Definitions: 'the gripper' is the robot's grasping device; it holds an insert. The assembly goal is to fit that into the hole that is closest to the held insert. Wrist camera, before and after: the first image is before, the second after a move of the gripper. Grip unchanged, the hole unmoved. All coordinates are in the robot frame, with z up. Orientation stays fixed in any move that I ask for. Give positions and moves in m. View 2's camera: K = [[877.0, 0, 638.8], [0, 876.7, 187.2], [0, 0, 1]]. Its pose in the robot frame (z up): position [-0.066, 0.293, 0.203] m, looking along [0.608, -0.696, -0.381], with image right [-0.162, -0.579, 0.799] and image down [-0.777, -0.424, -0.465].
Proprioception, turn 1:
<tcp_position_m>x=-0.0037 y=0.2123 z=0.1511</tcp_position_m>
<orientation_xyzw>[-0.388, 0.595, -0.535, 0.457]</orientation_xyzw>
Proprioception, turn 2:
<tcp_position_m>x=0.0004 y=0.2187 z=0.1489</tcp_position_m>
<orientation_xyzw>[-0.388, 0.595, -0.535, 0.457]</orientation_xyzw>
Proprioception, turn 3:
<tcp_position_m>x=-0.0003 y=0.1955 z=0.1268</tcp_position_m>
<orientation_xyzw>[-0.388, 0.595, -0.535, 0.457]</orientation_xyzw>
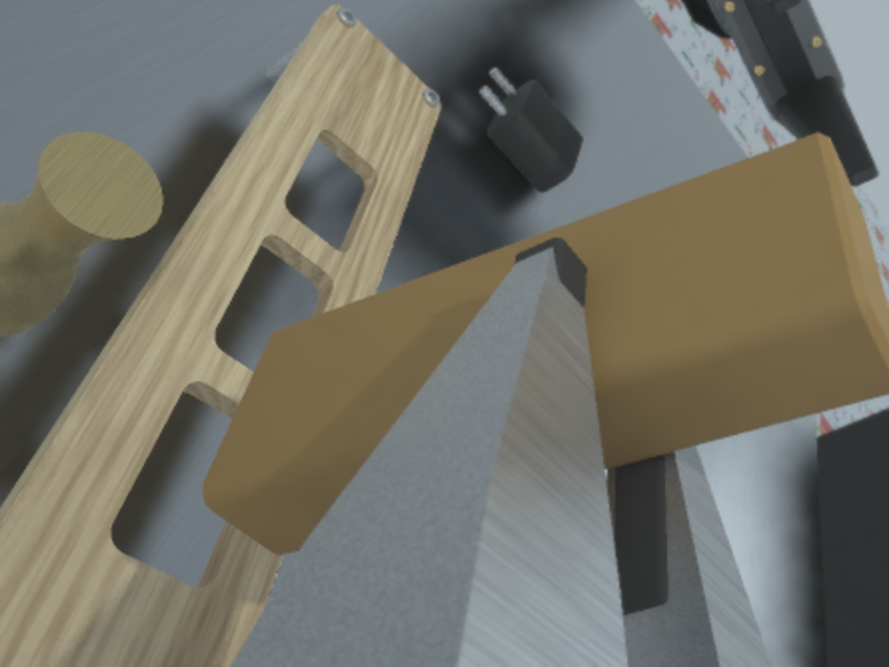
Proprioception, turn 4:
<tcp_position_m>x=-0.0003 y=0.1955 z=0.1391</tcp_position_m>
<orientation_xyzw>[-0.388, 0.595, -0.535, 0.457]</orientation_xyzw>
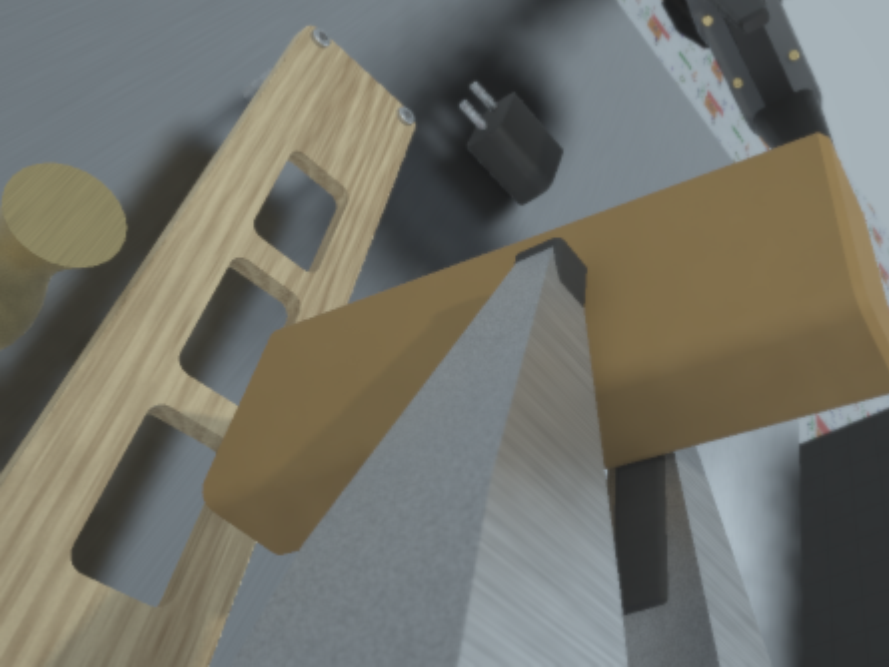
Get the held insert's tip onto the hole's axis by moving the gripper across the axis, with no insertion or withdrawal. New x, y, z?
x=0.0039 y=0.1906 z=0.1391
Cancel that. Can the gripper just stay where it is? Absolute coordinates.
x=-0.0003 y=0.1955 z=0.1391
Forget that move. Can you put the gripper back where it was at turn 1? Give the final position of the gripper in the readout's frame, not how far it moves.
x=-0.0037 y=0.2123 z=0.1511
